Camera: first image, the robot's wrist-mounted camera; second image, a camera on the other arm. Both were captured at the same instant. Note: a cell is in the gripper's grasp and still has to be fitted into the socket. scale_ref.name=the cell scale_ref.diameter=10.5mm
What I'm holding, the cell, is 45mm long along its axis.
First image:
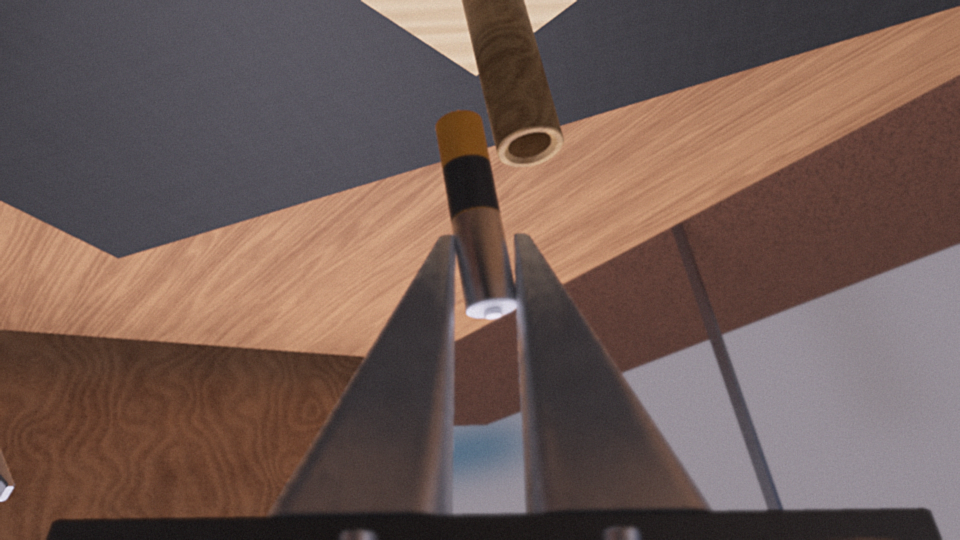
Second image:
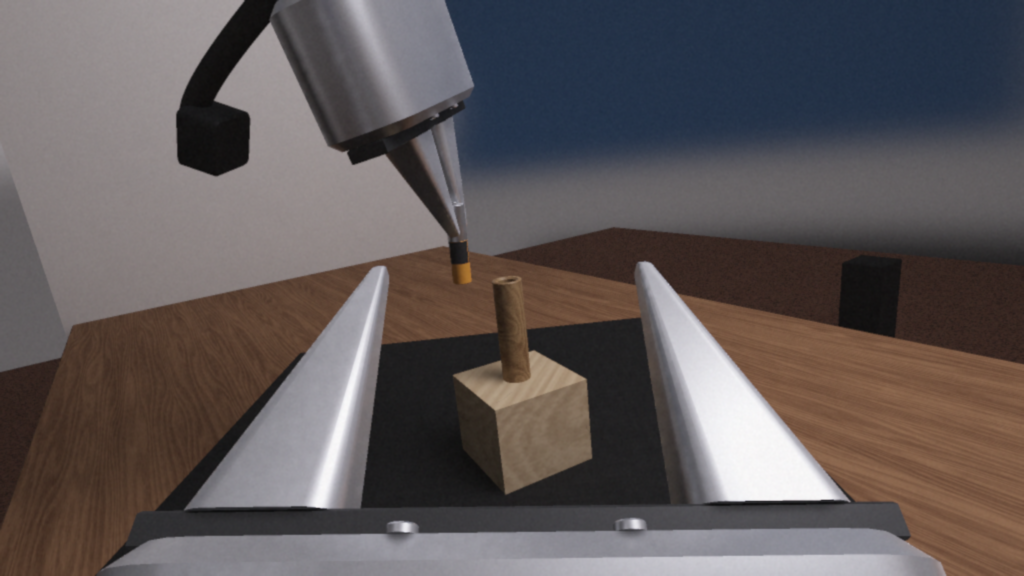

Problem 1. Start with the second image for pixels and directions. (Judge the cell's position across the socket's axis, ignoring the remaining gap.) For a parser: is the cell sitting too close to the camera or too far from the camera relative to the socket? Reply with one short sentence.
It is too close to the camera.
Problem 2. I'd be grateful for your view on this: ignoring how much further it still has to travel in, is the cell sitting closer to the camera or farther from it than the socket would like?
closer
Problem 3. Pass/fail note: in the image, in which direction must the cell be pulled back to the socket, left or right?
Right
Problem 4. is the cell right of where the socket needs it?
no
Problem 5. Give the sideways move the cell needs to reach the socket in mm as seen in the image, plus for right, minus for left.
+25.5 mm
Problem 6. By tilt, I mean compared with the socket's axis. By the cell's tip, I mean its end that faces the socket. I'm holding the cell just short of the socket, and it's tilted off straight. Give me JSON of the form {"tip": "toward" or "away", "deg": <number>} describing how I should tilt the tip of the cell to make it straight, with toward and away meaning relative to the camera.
{"tip": "toward", "deg": 2}
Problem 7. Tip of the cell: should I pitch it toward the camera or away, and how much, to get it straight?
Toward, 2°
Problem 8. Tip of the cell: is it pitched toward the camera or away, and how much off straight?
Away, 2°
